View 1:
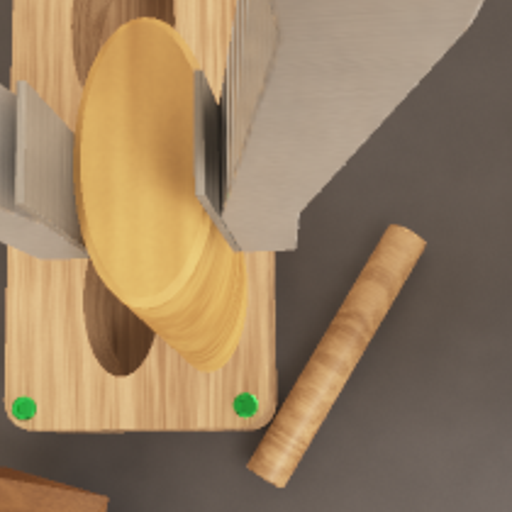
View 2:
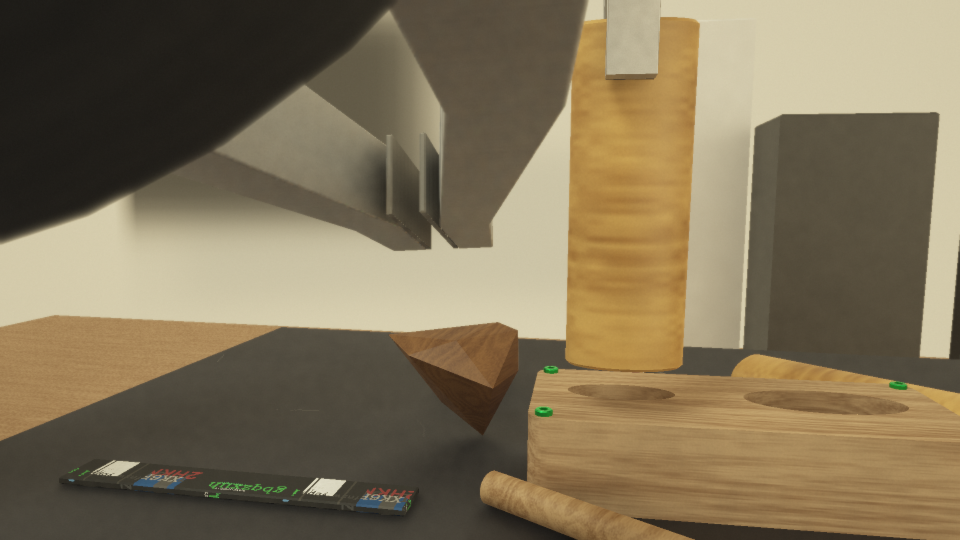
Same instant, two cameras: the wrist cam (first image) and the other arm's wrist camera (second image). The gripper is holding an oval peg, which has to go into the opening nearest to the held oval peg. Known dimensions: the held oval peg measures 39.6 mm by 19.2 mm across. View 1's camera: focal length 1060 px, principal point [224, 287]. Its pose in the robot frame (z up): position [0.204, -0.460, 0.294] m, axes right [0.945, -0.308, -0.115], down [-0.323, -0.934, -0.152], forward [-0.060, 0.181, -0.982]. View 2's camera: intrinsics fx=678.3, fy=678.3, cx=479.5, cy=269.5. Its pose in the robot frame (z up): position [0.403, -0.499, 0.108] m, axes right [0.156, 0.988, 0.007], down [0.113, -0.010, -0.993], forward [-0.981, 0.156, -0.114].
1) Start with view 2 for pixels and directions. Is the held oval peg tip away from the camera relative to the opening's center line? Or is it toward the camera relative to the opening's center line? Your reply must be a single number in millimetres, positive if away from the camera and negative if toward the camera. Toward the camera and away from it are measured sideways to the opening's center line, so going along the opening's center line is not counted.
-24.2

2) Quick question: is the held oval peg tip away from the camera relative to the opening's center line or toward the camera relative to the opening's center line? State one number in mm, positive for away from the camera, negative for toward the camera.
-24.2
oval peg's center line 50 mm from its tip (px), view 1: [187, 248]

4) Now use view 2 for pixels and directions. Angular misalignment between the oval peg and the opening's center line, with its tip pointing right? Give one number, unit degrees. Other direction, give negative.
0
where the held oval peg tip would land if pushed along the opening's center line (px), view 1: [216, 299]
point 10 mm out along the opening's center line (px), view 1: [112, 291]
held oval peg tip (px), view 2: [623, 364]
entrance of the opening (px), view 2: [620, 391]

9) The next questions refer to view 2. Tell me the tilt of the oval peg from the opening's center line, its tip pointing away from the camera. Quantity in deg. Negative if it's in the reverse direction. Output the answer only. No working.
3

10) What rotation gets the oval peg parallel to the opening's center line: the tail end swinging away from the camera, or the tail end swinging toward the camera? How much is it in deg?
away, 3°
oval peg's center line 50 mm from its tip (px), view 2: [628, 220]
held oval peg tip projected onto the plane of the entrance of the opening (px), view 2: [621, 411]
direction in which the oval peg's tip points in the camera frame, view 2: [0.00, 0.99, 0.17]
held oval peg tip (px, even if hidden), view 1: [207, 288]
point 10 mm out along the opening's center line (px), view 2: [621, 366]

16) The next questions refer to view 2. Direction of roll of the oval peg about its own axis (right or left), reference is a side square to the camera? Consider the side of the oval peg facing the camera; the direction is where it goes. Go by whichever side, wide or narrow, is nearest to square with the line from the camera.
right
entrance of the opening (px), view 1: [121, 297]
